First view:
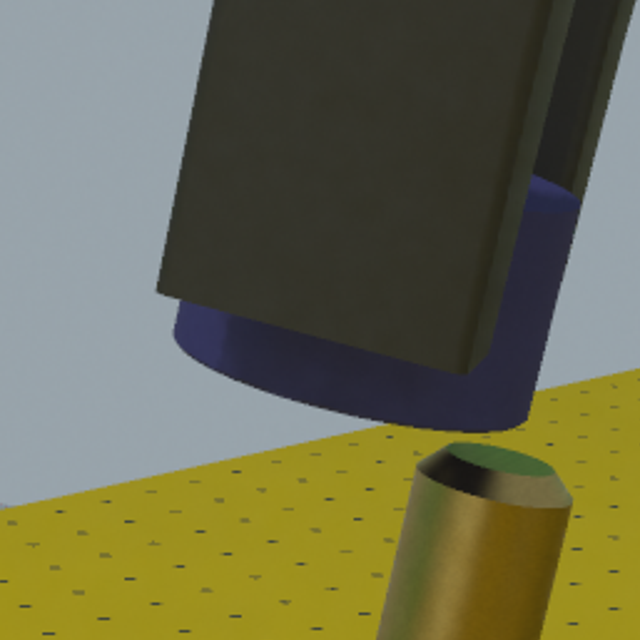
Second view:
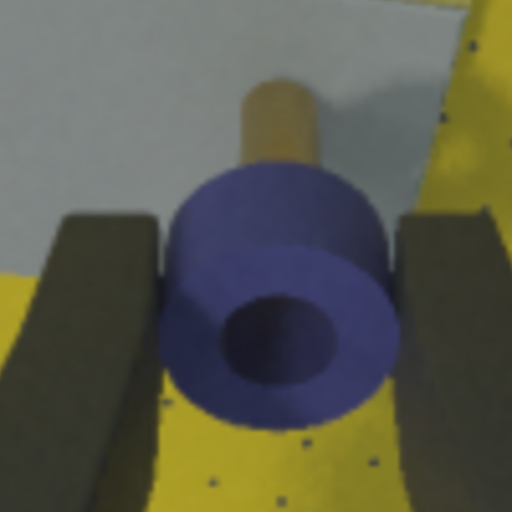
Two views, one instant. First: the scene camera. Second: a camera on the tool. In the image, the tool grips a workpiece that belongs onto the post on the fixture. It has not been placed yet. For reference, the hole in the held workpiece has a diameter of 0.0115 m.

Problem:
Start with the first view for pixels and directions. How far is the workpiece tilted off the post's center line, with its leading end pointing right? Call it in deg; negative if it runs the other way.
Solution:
0
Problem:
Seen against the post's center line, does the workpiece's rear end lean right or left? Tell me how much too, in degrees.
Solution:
0 deg
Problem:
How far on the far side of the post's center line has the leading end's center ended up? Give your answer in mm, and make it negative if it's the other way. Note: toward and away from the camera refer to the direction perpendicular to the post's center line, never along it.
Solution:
0.5
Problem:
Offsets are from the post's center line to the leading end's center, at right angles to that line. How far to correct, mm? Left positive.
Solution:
-10.5 mm
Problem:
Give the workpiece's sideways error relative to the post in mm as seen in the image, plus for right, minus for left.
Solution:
-10.5 mm
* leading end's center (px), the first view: [350, 377]
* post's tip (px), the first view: [500, 459]
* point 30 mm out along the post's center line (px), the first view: [608, 3]
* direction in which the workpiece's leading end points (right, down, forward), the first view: [-0.24, 0.94, 0.22]
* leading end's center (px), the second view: [276, 253]
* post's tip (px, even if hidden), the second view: [283, 315]
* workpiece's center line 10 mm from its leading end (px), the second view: [277, 313]
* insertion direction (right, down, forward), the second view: [0.00, -0.54, 0.84]
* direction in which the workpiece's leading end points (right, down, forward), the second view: [0.00, -0.54, 0.84]
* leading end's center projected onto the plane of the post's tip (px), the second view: [276, 237]
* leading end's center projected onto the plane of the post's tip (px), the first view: [341, 420]
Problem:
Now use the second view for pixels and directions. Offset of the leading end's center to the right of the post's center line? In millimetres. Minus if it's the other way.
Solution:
-0.6
